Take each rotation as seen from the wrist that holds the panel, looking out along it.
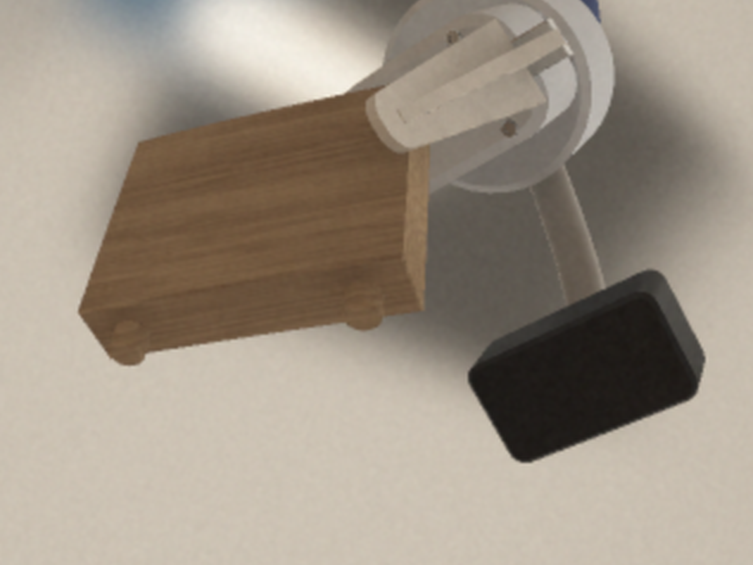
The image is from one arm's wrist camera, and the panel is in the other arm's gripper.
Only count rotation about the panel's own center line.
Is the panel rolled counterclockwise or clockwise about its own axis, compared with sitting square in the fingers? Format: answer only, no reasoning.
Counterclockwise
